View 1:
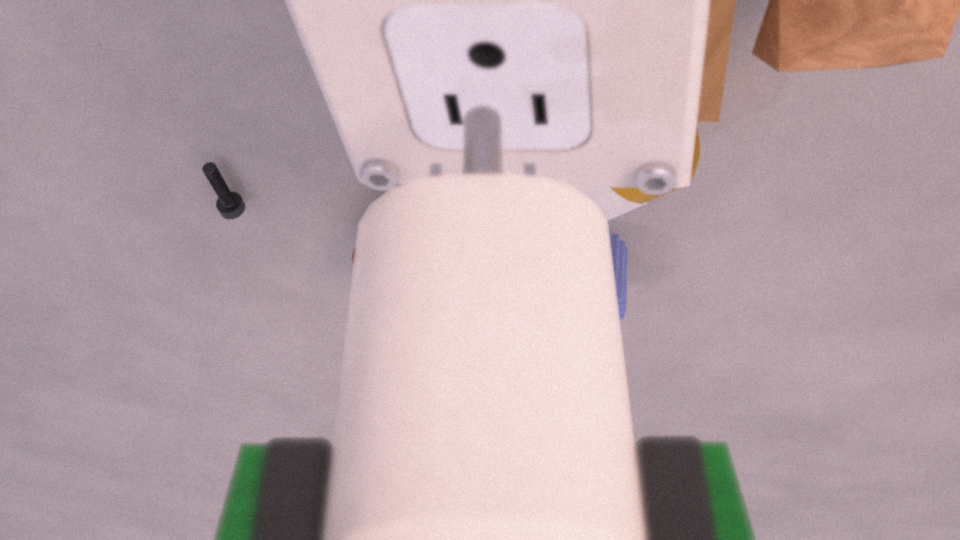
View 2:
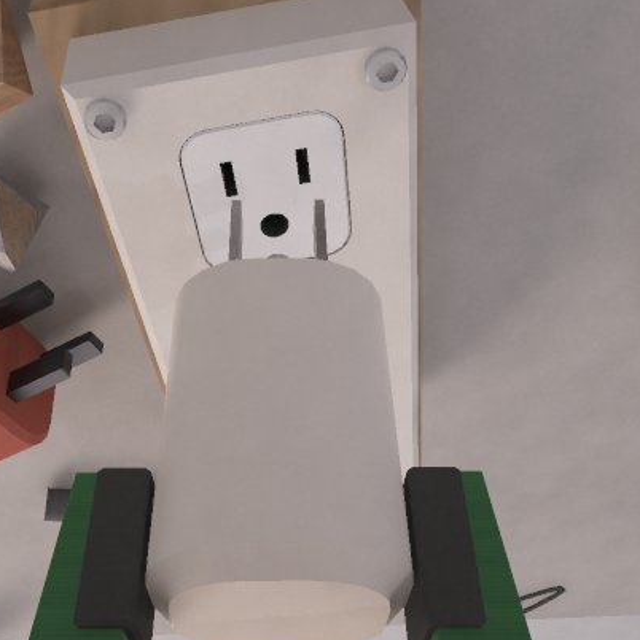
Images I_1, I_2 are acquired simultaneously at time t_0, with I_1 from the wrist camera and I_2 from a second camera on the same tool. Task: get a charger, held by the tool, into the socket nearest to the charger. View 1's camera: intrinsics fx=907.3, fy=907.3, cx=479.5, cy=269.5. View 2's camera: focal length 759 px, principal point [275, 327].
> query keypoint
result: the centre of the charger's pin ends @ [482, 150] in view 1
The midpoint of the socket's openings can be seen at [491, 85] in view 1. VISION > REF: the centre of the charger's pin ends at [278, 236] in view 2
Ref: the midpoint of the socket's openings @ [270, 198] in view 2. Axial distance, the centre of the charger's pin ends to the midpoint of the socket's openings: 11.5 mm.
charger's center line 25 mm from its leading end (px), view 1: [483, 299]
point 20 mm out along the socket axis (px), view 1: [475, 202]
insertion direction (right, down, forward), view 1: [0.11, -0.86, 0.50]
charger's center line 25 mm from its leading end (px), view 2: [278, 360]
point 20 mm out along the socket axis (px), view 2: [284, 269]
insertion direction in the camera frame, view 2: [-0.12, -0.68, 0.73]
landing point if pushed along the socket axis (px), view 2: [270, 197]
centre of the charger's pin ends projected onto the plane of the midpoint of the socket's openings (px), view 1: [491, 86]
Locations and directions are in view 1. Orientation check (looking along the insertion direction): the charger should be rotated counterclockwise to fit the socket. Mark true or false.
True
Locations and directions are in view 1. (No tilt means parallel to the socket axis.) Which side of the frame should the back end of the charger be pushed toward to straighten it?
Left
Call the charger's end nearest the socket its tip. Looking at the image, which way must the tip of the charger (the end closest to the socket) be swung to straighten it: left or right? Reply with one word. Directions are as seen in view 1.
right
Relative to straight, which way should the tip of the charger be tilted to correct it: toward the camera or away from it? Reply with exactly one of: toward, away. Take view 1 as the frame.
toward
